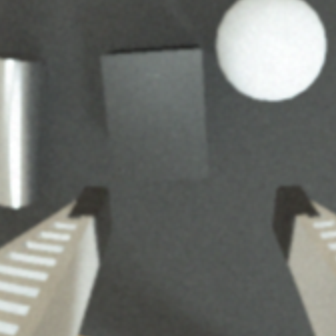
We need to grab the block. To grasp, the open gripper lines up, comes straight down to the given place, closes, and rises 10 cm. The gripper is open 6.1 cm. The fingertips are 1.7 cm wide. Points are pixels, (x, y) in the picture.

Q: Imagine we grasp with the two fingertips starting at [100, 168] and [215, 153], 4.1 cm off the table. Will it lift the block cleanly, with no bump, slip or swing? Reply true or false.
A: false
